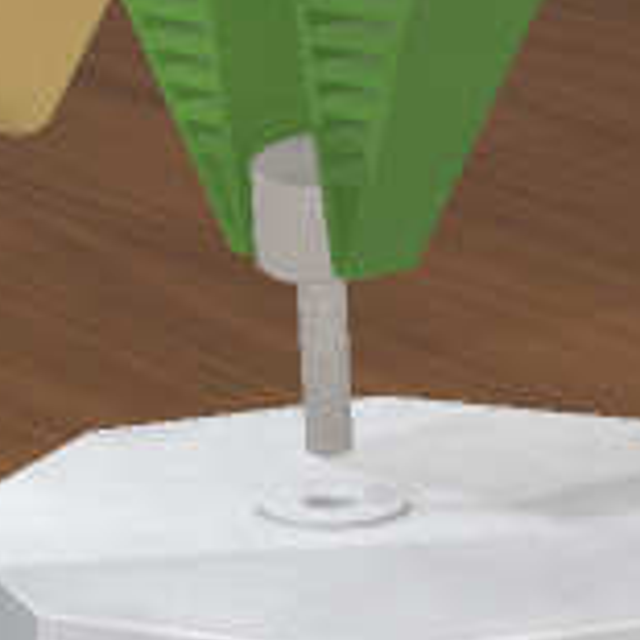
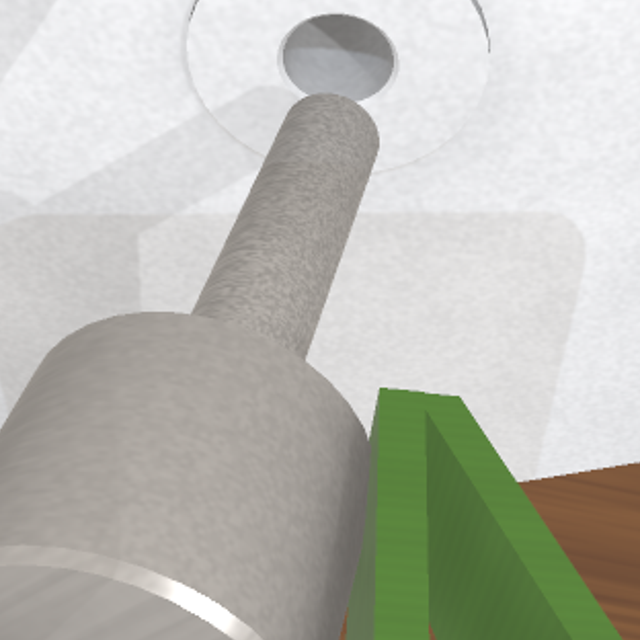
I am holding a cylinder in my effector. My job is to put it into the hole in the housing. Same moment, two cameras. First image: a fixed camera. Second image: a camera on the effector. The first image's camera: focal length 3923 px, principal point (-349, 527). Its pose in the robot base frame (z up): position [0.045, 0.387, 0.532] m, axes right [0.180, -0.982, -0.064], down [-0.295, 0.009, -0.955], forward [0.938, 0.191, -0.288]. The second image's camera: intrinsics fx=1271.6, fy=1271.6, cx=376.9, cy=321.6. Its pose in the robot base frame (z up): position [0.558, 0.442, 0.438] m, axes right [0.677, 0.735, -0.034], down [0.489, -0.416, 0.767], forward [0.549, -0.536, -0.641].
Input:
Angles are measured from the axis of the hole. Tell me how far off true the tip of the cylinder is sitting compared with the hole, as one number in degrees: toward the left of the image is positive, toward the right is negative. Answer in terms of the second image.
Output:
-9.4°
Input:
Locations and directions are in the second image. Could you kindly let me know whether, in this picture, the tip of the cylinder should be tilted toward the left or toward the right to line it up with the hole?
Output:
The tip should be tilted toward the left.
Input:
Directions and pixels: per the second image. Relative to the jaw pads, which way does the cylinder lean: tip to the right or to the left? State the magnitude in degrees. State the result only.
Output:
Right, 9.7°
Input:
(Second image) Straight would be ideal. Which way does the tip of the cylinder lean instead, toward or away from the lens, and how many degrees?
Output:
Away from the lens, 10.8°
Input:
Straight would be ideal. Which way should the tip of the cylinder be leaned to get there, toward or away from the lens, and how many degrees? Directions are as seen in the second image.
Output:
Toward the lens, 10.8°
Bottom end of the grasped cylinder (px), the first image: (329, 445)
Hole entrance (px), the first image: (332, 500)
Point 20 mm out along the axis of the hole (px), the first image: (330, 367)
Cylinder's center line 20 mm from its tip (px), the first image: (323, 323)
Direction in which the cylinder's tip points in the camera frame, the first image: [0.13, 0.85, 0.50]
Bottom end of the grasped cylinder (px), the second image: (330, 137)
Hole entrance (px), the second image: (337, 63)
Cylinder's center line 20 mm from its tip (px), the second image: (256, 316)
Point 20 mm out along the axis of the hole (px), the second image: (320, 267)
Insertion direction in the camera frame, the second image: [0.03, -0.77, 0.64]
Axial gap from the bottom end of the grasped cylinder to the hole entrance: 8 mm
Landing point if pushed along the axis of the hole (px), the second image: (337, 59)
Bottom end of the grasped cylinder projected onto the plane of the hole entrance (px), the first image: (330, 500)
